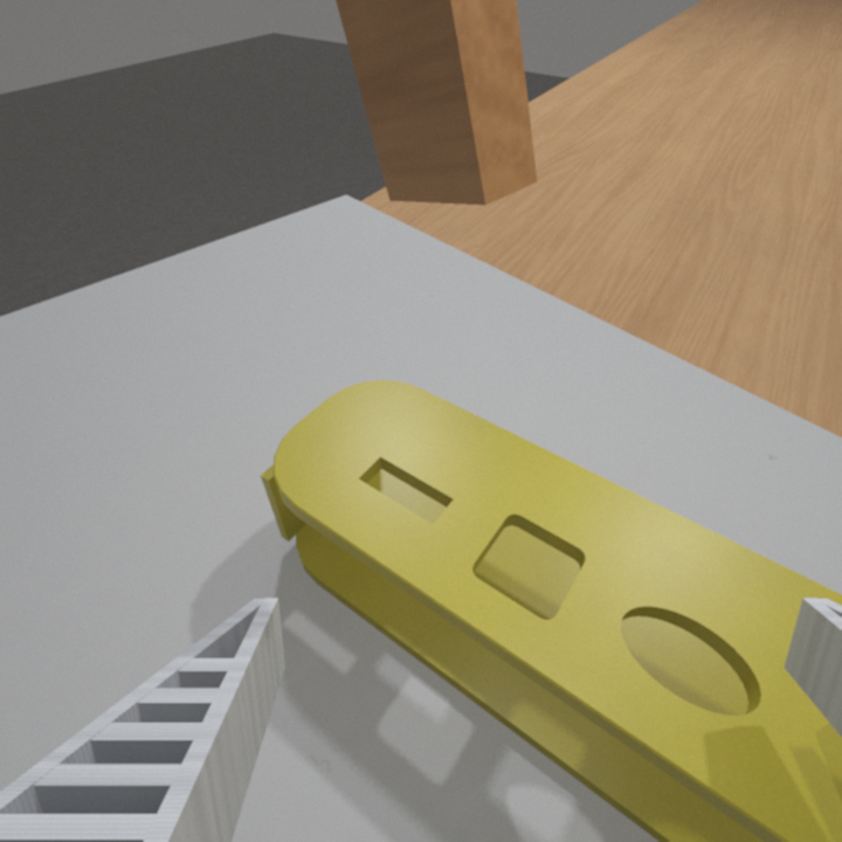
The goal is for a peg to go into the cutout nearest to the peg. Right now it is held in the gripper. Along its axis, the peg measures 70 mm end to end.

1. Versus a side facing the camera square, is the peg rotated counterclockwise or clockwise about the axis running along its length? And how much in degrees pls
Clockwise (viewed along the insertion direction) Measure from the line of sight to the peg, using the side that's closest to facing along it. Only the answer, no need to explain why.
36° counterclockwise

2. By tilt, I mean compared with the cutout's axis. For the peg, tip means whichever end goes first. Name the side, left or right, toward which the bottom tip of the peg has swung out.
right

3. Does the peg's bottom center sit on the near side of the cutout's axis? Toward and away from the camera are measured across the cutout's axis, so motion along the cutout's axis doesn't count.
Yes

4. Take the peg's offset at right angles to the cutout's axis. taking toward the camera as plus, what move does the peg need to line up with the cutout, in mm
-3.9 mm

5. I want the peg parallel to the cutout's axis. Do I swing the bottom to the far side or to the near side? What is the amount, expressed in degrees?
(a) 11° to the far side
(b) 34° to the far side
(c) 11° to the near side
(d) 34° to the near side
a

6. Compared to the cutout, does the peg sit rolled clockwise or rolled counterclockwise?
Clockwise

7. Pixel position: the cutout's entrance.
[405, 488]

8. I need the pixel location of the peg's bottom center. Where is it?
[456, 192]

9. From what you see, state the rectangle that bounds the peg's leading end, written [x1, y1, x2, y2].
[389, 181, 537, 205]

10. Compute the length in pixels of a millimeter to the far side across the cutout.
3.3

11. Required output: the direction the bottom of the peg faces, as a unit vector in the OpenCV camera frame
[0.25, 0.80, 0.55]

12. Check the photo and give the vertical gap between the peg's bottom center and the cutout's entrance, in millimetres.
73.1

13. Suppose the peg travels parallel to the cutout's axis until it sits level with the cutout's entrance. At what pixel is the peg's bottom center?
[437, 502]
